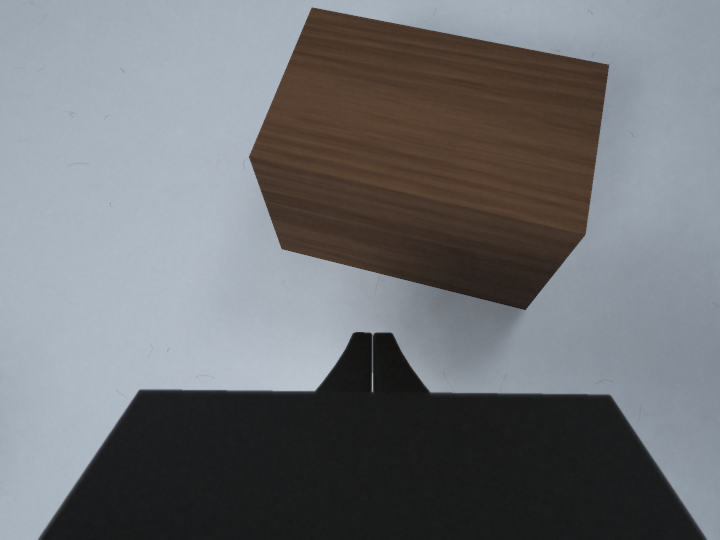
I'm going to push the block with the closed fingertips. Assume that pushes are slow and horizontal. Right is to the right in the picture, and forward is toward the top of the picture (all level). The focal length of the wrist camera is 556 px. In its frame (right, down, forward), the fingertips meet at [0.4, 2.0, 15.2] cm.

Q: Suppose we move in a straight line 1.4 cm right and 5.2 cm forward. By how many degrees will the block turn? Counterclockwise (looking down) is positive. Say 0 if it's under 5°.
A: 0

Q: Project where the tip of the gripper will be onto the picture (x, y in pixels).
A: [416, 181]
